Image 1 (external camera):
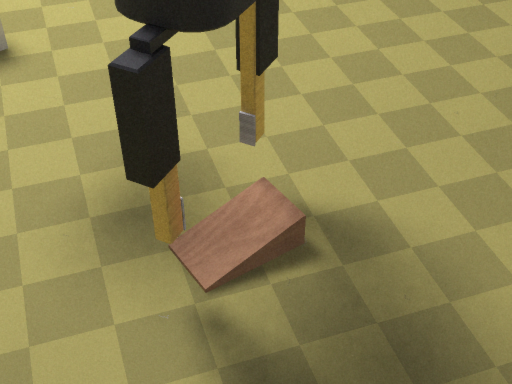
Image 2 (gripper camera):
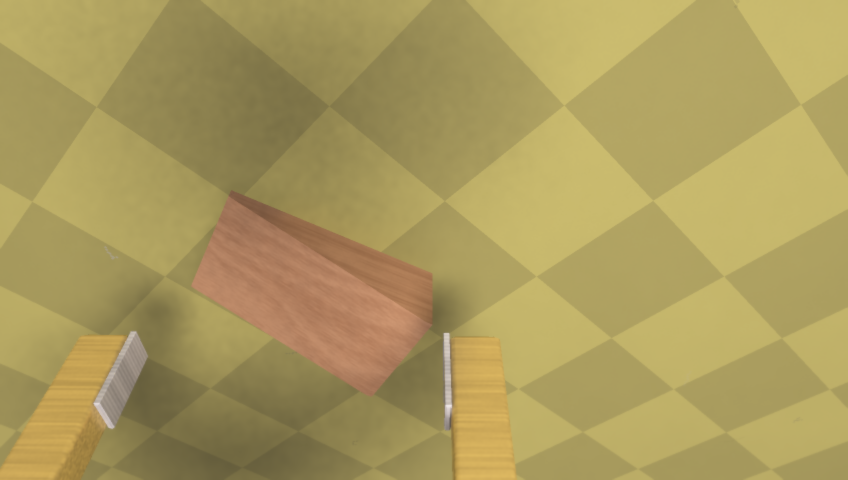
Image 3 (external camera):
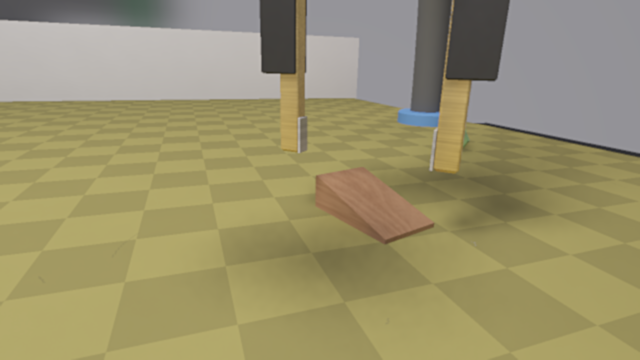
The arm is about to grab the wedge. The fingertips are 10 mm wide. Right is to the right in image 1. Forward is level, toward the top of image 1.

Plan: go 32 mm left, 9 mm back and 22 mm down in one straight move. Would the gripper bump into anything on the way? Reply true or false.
false
